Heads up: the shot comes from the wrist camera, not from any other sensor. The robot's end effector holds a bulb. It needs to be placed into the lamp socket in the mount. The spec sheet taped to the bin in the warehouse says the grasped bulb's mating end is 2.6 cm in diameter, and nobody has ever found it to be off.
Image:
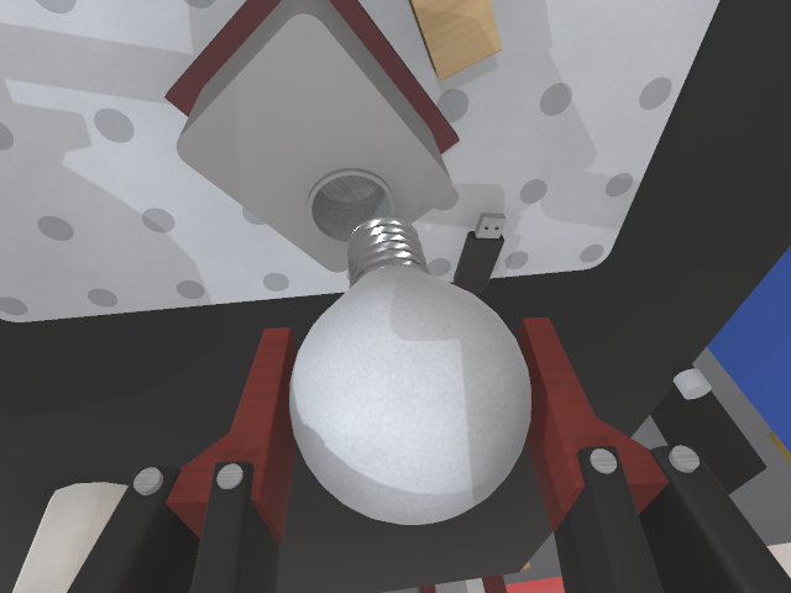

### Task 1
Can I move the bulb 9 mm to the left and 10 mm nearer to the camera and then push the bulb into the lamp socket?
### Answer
Yes. It's already straight, so go ahead.
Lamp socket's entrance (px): (351, 210)
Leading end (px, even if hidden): (383, 244)
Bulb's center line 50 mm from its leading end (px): (403, 361)
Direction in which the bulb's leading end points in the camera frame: [-0.13, -0.71, 0.70]
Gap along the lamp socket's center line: 8 mm
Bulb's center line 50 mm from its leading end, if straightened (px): (403, 360)
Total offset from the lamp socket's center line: 14 mm
